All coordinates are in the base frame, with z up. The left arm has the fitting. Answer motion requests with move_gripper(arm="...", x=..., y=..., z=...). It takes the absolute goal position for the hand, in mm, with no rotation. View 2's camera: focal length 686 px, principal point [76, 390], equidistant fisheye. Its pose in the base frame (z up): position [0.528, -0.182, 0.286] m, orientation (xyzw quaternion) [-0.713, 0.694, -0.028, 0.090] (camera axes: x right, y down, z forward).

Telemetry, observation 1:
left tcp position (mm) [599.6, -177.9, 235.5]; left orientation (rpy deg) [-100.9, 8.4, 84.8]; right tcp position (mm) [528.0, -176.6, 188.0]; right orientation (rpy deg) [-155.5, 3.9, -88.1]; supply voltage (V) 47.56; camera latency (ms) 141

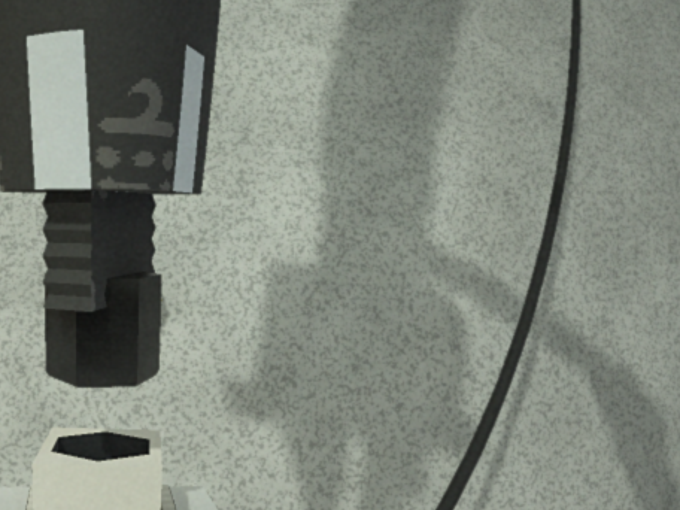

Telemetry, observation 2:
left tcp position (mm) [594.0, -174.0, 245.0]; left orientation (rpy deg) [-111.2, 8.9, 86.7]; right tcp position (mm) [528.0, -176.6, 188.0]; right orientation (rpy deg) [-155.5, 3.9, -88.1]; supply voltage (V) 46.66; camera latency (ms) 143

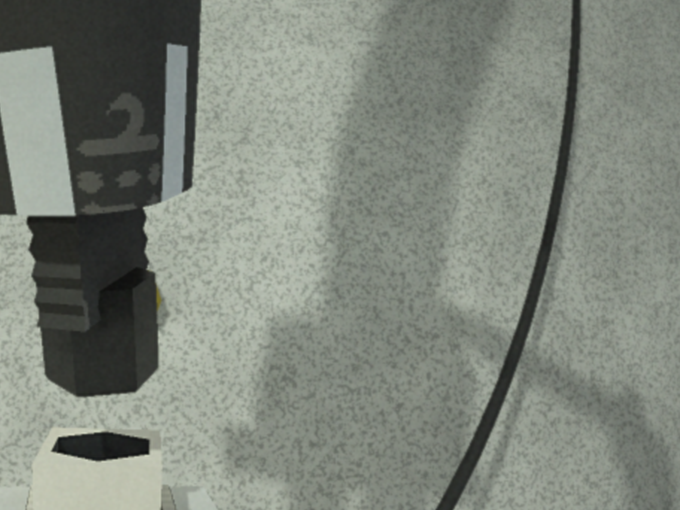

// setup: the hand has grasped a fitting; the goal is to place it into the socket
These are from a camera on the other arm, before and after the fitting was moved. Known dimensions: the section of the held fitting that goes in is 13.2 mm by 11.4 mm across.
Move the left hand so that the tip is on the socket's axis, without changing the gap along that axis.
move_gripper(arm="left", x=595.7, y=-173.7, z=240.7)
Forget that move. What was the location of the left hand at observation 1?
[599.6, -177.9, 235.5]
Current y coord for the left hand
-174.0
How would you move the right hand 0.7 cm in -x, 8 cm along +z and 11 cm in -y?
move_gripper(arm="right", x=521.0, y=-286.6, z=268.0)
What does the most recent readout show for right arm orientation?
[-155.5, 3.9, -88.1]
